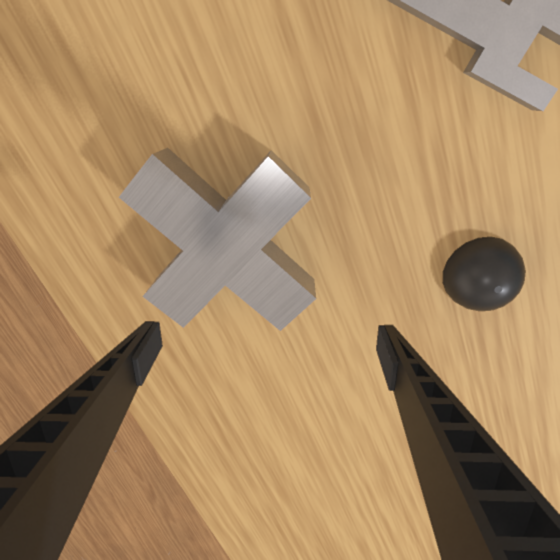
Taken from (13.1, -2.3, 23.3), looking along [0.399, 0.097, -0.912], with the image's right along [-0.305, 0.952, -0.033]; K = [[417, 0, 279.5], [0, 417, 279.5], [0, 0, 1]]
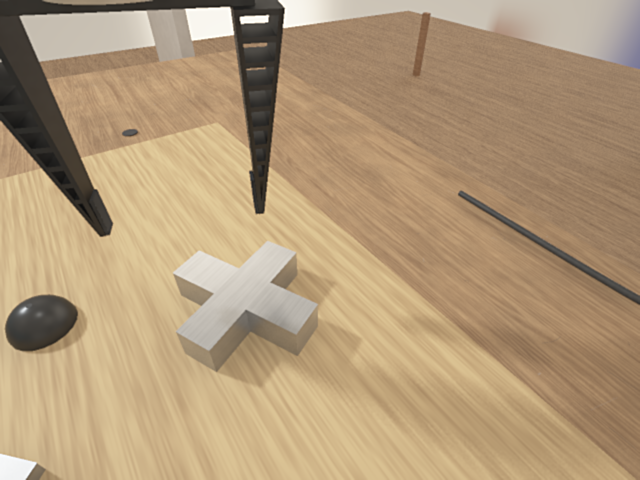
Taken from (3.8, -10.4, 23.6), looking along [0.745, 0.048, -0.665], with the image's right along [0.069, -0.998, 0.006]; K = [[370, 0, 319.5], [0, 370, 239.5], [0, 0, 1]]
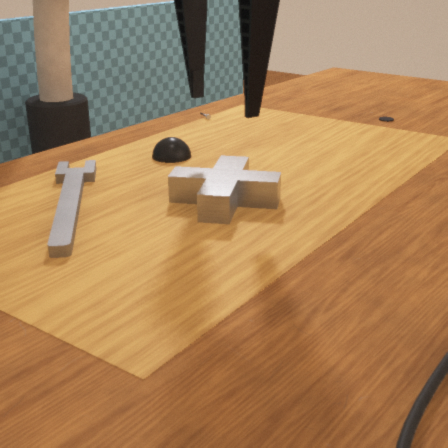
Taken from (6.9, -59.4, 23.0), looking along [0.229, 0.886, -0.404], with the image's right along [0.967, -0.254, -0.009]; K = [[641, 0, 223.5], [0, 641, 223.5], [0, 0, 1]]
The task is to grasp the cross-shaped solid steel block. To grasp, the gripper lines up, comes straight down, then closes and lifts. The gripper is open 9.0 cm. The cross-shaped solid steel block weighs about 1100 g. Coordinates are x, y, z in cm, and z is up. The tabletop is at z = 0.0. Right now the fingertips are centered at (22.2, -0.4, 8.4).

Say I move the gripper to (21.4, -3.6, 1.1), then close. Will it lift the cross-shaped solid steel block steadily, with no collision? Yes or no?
Yes
